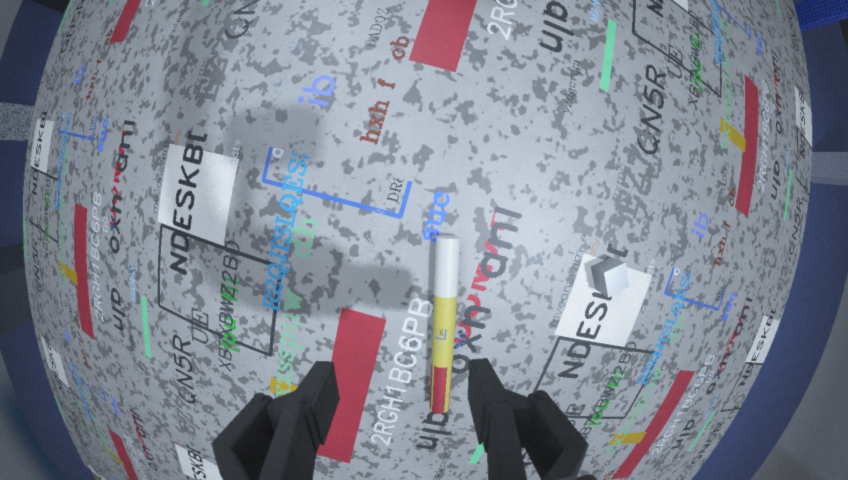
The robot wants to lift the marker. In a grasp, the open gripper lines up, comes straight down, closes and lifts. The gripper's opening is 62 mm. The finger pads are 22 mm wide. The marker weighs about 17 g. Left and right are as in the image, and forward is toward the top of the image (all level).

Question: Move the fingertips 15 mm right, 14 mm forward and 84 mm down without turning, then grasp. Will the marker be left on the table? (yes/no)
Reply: no

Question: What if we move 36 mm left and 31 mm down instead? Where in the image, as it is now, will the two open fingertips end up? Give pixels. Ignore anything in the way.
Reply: [290, 346] and [394, 349]

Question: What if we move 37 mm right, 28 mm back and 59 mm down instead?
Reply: [416, 367] and [507, 361]

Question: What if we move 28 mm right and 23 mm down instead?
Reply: [397, 359] and [512, 352]

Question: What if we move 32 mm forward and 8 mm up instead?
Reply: [324, 328] and [474, 325]
